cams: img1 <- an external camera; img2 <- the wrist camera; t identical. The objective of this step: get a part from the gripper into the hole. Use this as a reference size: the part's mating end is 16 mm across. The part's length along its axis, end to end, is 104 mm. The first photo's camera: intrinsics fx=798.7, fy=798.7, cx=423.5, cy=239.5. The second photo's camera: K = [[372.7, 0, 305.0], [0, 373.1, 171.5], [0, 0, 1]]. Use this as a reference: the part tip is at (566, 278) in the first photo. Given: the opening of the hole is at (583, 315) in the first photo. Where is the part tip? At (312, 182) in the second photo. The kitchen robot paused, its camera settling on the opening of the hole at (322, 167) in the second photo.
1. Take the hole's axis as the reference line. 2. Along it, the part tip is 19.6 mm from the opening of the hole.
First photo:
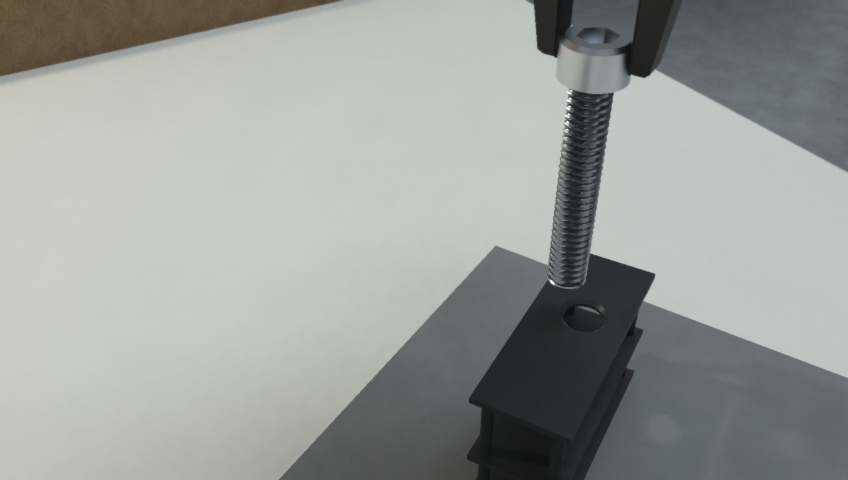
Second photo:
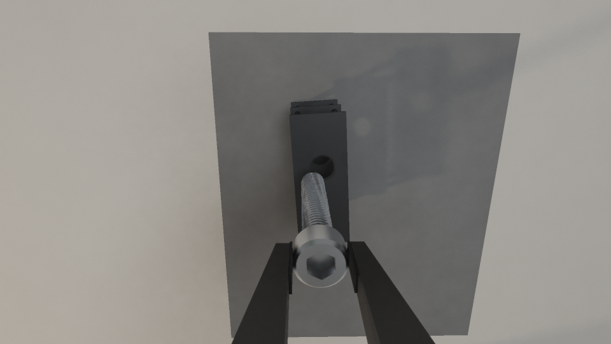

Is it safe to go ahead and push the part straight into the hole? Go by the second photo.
No. Shift the part 8.8 mm to the right and 2.9 mm nearer to the camera. Then slide it straight in.
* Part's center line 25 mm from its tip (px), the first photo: (572, 229)
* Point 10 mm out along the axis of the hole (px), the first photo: (586, 297)
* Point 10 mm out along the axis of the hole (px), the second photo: (323, 172)
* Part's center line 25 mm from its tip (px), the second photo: (313, 196)
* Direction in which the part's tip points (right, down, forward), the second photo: [-0.02, -0.32, 0.95]
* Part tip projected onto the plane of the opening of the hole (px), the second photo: (311, 173)
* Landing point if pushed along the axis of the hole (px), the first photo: (561, 313)

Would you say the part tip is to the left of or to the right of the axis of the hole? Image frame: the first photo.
Left

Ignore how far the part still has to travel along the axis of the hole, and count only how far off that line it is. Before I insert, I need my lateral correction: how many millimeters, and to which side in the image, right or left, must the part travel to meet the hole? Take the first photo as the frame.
9.2 mm, right
